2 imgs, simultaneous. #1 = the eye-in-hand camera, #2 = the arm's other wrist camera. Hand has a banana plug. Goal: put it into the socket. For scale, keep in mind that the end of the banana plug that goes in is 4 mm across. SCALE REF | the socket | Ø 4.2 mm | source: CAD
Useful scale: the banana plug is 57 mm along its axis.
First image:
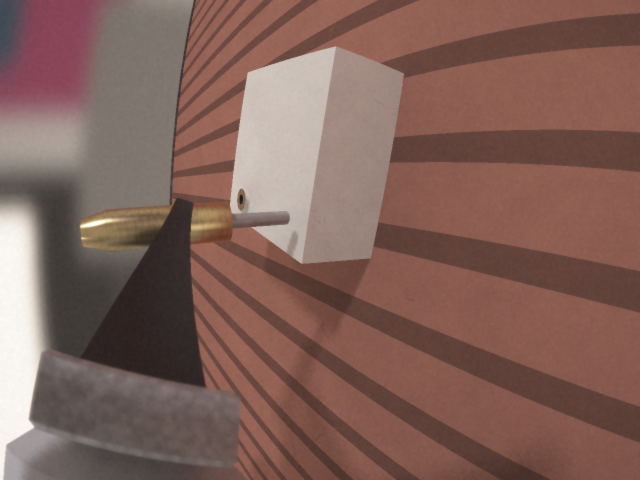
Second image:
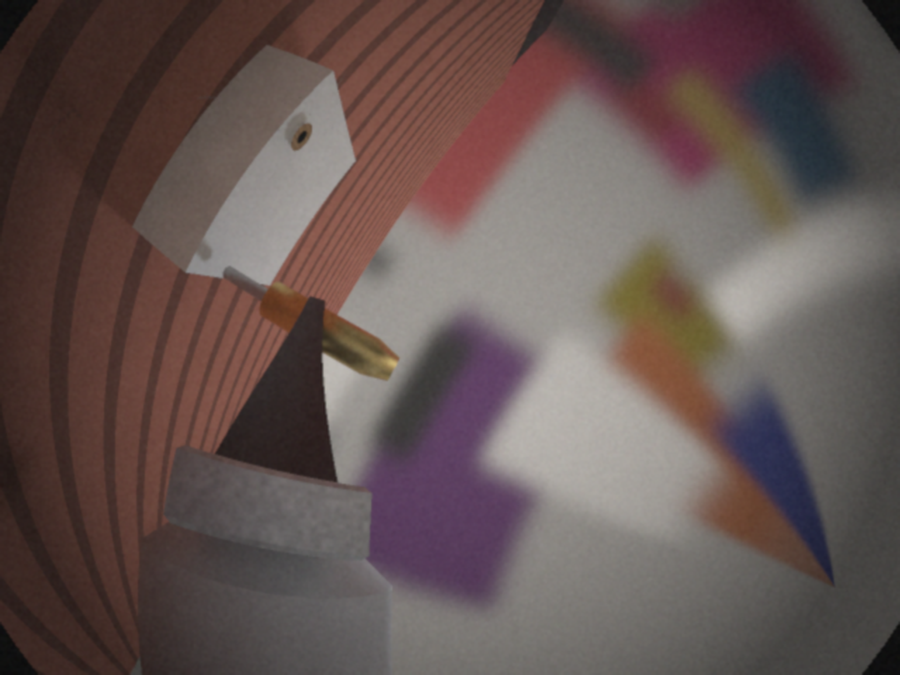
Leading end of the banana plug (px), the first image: (288, 217)
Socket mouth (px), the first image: (241, 199)
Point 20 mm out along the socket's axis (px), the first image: (193, 198)
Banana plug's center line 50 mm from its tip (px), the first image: (109, 230)
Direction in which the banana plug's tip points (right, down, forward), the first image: [0.87, -0.08, 0.49]
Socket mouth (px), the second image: (301, 137)
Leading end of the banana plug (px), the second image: (226, 271)
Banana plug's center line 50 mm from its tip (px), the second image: (370, 356)
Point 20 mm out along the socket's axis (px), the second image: (356, 167)
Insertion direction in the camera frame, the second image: [-0.82, -0.54, -0.18]
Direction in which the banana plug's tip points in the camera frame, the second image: [-0.87, -0.48, -0.10]
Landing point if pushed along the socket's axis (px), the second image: (221, 267)
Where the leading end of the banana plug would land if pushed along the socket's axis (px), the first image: (294, 217)

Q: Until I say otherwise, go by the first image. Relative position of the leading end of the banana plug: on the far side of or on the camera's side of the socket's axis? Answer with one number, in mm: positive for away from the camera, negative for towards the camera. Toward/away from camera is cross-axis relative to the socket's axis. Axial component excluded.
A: -43

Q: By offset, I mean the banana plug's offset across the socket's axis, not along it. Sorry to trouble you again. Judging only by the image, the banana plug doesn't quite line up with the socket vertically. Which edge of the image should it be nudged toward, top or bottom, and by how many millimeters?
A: Top, 6 mm

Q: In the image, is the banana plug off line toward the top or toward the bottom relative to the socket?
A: Toward the bottom

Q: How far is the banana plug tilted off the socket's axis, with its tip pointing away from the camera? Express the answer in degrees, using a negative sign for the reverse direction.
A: -5

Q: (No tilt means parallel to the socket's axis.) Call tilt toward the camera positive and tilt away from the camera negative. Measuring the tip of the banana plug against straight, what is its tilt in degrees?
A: +5°
